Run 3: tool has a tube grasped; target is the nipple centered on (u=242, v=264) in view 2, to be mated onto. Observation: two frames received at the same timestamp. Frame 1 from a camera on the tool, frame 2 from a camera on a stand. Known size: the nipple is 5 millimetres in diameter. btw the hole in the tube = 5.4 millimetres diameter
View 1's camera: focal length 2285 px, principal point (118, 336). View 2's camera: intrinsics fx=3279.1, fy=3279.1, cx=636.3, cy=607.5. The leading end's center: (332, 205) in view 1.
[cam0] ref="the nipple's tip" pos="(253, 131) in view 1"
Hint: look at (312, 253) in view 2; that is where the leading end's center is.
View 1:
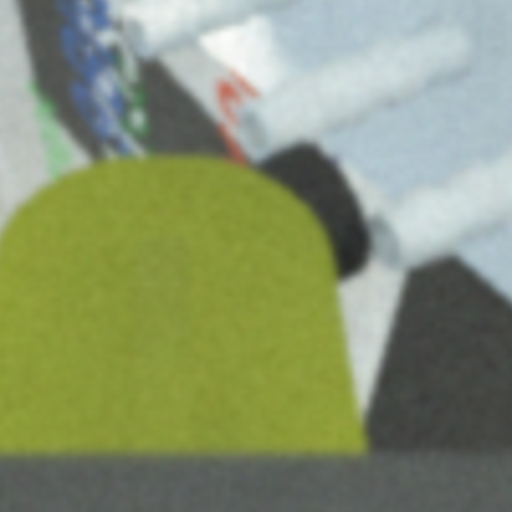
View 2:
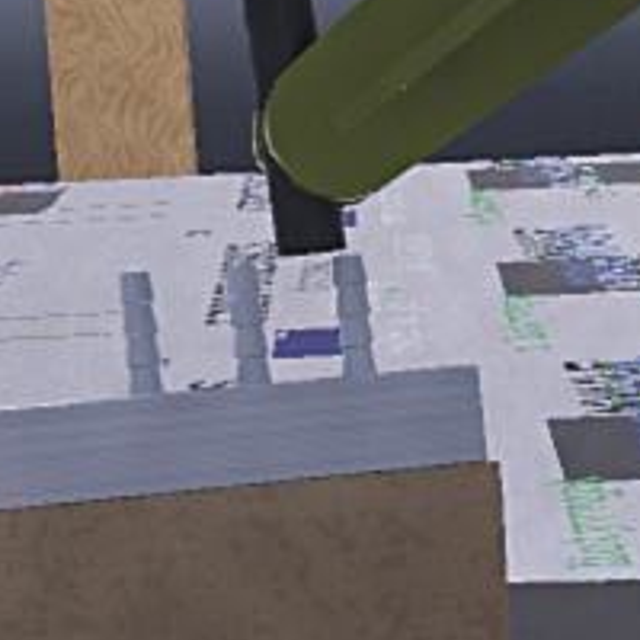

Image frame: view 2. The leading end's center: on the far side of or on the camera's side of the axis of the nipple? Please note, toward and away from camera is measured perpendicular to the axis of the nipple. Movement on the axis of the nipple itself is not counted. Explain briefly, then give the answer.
View 2: leading end at (312, 253), nipple at (242, 264)
View 1: leading end at (332, 205), nipple at (253, 131)
Let g be the gap along the axis, d the offset away from view 2's camera, and s the offset to the right in view 2
s ≈ 9.6 mm
In view 2 it looks 0.5 mm out along the axis: 1.0 g - 0.07 d = 0.5
In view 1 it looks 6.5 mm across the axis (down is positive): -0.59 d + 0.81 s = 6.5
Solving: g = 0.7 mm, d = 2.2 mm
So: far side

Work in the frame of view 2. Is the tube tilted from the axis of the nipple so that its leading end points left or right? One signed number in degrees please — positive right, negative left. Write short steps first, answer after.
Leading end at (312, 253)
30 mm back along its center line: (281, 31)
If it were straight, that would be at (288, 33)
The difference has a component of 6.8 px left
At about 7.42 px/mm, that's 6.8 / 7.42 = 0.9 mm
Its rear end leans asin(0.9 / 30) = 2° that way, so its leading end points right
So: +2

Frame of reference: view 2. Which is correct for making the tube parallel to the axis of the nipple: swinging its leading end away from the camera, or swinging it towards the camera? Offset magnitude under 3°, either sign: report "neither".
towards
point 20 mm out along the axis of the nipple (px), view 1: (1, 242)
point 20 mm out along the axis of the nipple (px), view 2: (225, 116)
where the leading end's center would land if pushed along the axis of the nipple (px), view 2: (312, 258)
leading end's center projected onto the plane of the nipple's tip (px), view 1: (340, 202)
